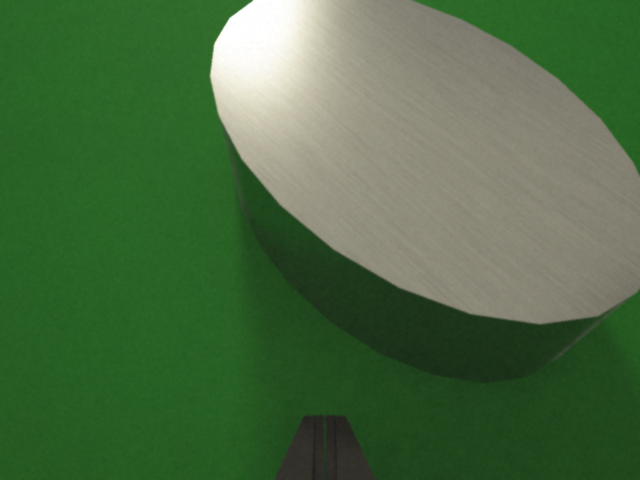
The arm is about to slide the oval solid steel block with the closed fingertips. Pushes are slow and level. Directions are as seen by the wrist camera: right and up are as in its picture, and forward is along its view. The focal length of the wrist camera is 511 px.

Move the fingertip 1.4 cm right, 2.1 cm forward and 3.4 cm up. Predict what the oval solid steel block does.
It slides along with almost no turn.
